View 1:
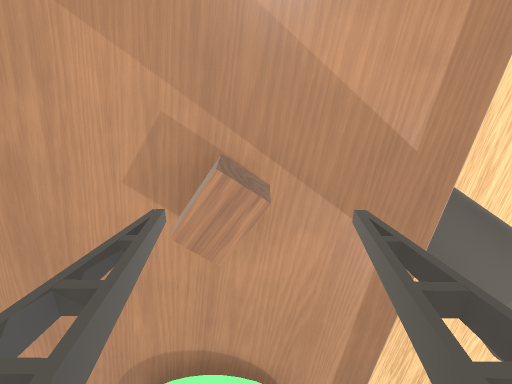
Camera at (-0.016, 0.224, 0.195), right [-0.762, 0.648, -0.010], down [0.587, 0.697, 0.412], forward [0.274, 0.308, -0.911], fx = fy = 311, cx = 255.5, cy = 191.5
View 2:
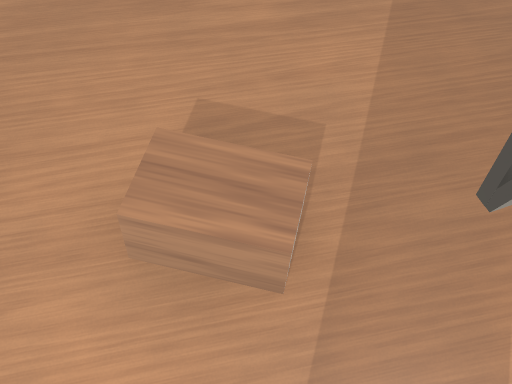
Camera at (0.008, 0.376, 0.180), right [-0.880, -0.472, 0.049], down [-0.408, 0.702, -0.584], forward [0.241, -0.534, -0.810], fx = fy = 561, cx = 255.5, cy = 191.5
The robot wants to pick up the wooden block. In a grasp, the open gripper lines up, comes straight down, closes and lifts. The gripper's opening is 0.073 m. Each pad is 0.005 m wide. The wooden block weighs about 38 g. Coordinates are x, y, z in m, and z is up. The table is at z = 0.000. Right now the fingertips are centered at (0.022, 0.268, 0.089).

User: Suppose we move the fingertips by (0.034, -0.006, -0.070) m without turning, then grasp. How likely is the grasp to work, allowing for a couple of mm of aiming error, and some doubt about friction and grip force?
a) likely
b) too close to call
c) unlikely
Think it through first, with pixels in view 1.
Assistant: Open fingertips: (152, 186) and (269, 186)
Their height above the table: 0.019 m
Way in: clear.
The fingers overlap it by 0.010 m from their tips.
They meet a corner or a slope.
That's too steep for friction to hold.
Answer: c
